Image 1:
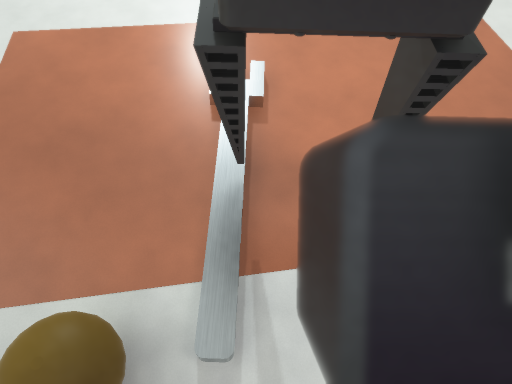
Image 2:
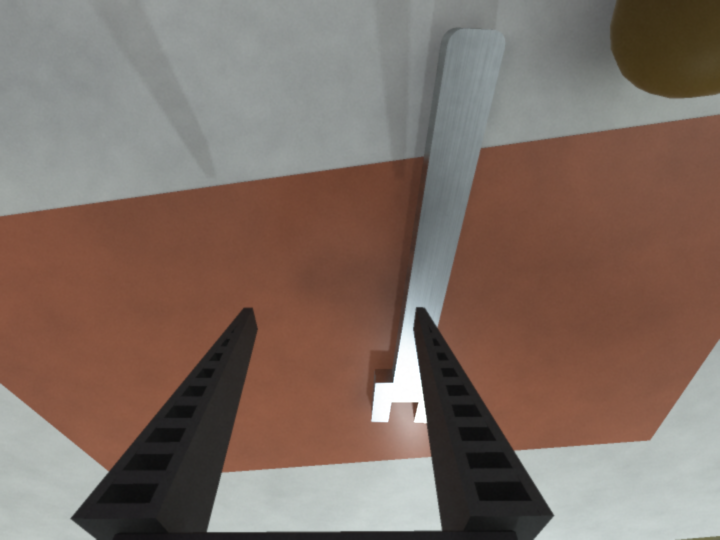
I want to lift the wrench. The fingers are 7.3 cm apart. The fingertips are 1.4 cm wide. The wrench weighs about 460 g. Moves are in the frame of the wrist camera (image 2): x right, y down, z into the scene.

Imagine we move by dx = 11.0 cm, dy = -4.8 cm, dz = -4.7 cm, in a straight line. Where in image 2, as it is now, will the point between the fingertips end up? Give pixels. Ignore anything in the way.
(663, 189)

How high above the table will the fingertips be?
4.3 cm

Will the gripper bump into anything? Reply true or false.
false
